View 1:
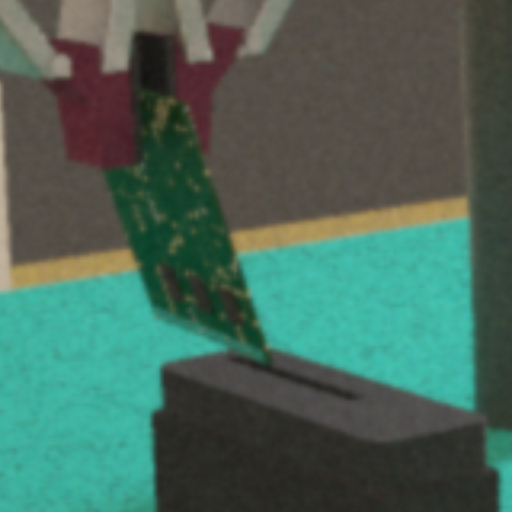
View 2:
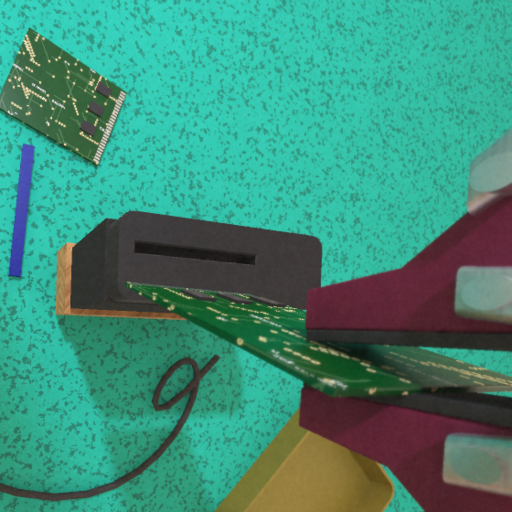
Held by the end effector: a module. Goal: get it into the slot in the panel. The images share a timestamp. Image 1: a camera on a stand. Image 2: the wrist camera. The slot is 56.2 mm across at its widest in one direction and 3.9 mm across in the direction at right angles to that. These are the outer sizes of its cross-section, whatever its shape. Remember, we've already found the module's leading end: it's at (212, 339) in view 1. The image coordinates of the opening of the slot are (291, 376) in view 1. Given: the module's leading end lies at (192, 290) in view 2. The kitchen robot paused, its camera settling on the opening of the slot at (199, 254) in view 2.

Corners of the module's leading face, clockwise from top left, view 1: (156, 319), (161, 316), (272, 361), (267, 364)
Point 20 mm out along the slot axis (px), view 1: (289, 297)
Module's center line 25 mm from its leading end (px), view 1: (181, 251)
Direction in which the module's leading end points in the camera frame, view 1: [0.28, 0.88, 0.39]
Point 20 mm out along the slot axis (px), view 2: (238, 241)
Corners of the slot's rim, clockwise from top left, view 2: (135, 241), (256, 255), (256, 264), (135, 252)
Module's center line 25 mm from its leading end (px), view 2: (244, 310)
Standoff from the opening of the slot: 10.3 mm
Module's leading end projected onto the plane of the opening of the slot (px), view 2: (175, 293)
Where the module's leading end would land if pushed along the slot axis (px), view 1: (214, 380)
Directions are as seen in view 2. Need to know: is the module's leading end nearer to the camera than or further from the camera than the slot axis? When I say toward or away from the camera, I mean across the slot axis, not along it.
Nearer
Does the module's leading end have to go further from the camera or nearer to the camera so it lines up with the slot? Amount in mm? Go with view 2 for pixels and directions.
14.4 mm further
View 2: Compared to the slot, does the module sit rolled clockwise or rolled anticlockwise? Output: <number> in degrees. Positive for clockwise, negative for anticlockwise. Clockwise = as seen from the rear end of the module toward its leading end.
1
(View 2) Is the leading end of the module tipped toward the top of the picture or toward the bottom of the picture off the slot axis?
Up
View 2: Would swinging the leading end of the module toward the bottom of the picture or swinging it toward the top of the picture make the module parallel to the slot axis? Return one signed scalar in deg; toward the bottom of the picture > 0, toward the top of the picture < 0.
19
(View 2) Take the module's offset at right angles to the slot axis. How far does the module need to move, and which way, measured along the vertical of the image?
12.7 mm toward the top
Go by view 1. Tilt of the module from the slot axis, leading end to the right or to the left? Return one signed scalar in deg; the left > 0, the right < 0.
-15
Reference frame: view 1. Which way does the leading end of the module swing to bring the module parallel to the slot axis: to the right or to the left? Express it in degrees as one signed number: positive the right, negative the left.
-15
